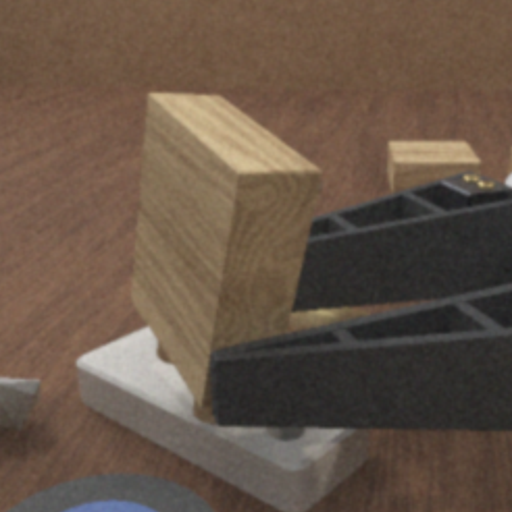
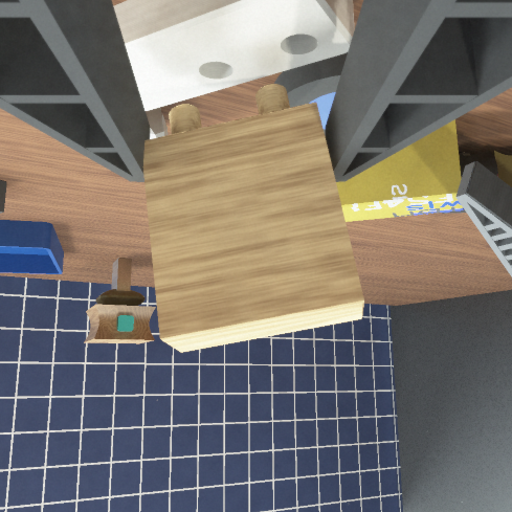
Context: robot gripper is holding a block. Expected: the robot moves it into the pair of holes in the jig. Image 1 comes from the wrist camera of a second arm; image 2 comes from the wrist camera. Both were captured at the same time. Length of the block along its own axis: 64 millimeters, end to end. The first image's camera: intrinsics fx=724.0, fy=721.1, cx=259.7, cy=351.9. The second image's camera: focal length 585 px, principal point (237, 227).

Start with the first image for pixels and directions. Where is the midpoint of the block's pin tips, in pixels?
(190, 384)

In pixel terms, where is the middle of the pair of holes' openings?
(247, 412)

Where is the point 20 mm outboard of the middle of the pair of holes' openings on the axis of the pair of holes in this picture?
(245, 340)

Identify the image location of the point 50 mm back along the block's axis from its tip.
(218, 195)

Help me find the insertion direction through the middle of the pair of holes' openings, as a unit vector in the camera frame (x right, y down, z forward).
[0.02, 0.89, 0.47]

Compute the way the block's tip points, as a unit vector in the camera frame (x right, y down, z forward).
[-0.17, 0.83, 0.54]

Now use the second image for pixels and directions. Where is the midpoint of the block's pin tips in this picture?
(226, 102)

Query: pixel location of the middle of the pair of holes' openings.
(255, 58)

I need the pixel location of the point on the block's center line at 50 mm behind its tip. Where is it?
(255, 271)

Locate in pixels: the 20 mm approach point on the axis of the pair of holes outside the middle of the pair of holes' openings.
(256, 129)

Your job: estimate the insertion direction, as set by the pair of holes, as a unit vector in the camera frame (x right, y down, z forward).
[0.00, -0.97, 0.24]

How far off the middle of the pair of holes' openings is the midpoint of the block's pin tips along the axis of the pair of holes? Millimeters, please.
6.4 mm

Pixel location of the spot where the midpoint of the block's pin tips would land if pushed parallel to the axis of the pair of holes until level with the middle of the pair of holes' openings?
(227, 81)

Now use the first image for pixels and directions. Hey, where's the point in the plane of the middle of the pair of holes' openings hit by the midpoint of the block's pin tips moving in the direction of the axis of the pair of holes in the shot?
(191, 405)

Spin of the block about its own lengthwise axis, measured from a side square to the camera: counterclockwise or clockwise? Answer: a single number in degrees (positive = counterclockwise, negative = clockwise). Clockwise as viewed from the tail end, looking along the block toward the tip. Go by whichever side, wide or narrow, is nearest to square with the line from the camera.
27

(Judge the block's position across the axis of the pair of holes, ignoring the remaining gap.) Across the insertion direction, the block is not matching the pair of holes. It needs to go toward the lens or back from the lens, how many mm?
Toward the lens, 4.5 mm.

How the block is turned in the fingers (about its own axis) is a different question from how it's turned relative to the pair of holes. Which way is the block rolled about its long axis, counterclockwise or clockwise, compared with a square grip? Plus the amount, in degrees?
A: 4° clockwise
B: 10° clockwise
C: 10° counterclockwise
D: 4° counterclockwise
C

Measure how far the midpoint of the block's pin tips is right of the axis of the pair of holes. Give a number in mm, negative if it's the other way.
-13.8

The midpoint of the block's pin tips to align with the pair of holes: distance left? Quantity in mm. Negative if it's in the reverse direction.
-13.8

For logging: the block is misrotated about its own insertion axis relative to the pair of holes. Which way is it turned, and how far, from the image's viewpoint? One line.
clockwise 22 degrees

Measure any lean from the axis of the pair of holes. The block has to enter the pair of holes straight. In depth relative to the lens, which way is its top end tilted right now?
Toward the lens

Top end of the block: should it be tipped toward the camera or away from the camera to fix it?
away

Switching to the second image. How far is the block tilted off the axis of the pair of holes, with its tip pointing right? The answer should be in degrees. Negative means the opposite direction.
-9
